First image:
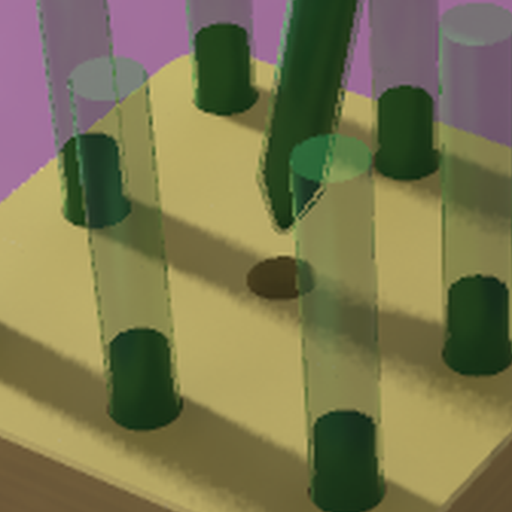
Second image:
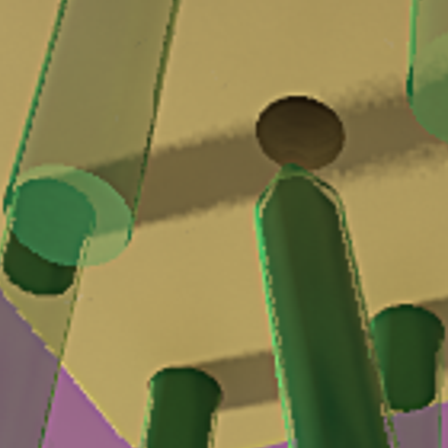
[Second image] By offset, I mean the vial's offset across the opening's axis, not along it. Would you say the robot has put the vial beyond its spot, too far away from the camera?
No
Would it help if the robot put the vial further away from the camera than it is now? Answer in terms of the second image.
Yes
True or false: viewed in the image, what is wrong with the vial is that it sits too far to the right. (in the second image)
False
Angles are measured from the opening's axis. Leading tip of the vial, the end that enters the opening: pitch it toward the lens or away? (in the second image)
Toward the lens
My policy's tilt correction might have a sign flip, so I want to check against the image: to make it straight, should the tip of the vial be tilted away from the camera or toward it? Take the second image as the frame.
The tip should be tilted toward the camera.
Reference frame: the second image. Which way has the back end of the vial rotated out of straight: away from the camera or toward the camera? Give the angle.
Toward the camera, 8°
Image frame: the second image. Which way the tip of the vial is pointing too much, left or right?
It points too much to the left.
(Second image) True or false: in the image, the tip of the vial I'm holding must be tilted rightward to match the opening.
True
